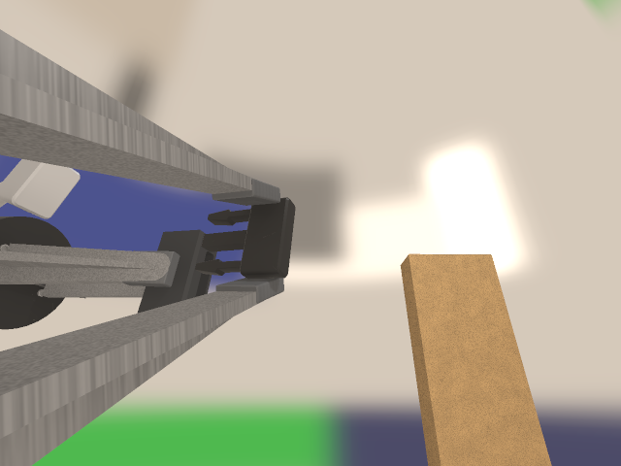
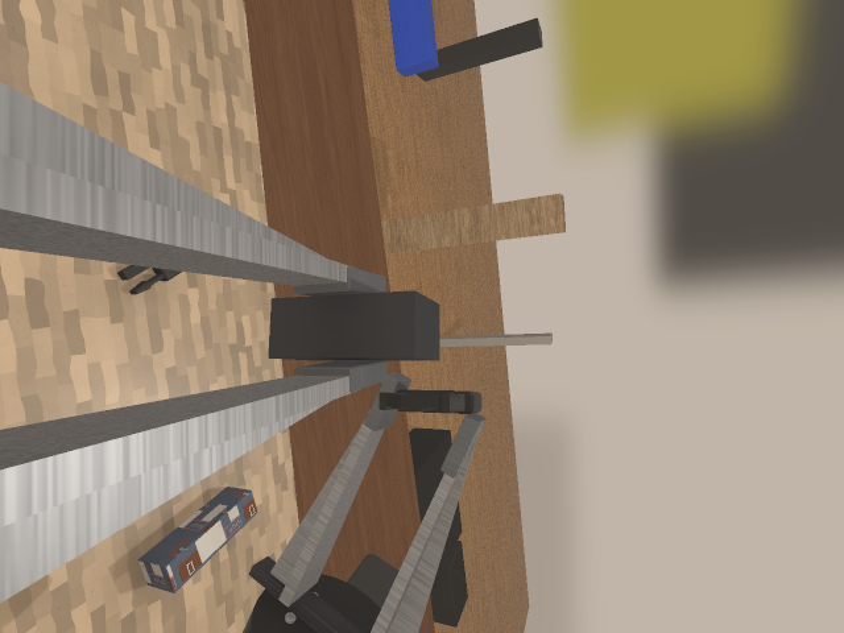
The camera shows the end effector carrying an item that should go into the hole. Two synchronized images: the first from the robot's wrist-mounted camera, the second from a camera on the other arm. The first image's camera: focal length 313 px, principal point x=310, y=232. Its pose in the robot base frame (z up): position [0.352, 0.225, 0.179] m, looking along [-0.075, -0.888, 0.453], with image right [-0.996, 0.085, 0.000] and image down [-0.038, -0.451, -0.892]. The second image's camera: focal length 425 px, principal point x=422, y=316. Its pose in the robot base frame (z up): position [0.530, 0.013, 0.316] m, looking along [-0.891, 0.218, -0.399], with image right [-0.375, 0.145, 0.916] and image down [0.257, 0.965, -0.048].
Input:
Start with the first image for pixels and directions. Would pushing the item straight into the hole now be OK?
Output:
Not yet. Swing the item's tail end 3° further from the camera, pivoting on its leading end. Shift the item 19.5 mm toward the bottom of the picture and 22.1 mm further from the camera. Then slide it straight in.
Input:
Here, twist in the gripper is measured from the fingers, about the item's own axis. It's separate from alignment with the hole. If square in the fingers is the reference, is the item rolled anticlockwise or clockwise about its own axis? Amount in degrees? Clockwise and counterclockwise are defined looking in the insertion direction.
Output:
clockwise, 25°
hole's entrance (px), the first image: x=204, y=280
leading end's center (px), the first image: x=206, y=243
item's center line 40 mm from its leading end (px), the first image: x=279, y=236
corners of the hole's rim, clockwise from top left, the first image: x=206, y=250, x=214, y=255, x=200, y=311, x=192, y=308
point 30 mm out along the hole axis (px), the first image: x=250, y=280
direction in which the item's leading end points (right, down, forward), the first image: [-0.94, 0.08, 0.34]
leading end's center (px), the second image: x=413, y=401
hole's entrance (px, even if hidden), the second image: x=372, y=328
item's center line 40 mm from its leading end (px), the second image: x=442, y=401
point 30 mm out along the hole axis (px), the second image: x=401, y=335
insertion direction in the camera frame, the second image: [-0.31, -0.13, -0.94]
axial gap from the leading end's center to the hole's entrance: 17.6 mm
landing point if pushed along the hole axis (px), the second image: x=397, y=405
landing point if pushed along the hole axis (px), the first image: x=177, y=244
